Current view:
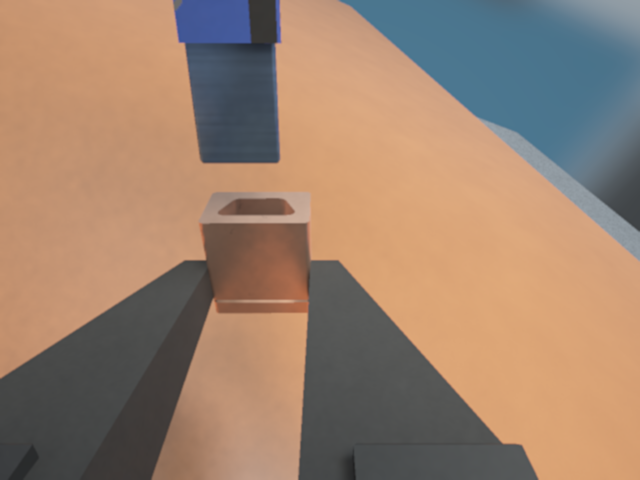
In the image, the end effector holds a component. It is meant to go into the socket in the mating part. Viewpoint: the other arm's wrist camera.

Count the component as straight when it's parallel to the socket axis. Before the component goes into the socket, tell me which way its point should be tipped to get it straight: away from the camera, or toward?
Away

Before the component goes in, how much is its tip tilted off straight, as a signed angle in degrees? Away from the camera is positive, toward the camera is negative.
-7°

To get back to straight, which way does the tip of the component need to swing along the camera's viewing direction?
Away from the camera

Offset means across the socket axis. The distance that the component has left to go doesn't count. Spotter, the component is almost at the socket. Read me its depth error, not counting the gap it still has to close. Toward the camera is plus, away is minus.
+5 mm

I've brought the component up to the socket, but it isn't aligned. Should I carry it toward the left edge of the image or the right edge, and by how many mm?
The right edge, 2 mm

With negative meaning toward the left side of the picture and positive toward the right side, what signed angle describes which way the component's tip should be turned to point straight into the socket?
+2°

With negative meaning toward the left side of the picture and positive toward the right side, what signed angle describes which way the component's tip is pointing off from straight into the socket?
-2°

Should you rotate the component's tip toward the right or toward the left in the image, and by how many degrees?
Toward the right, 2°
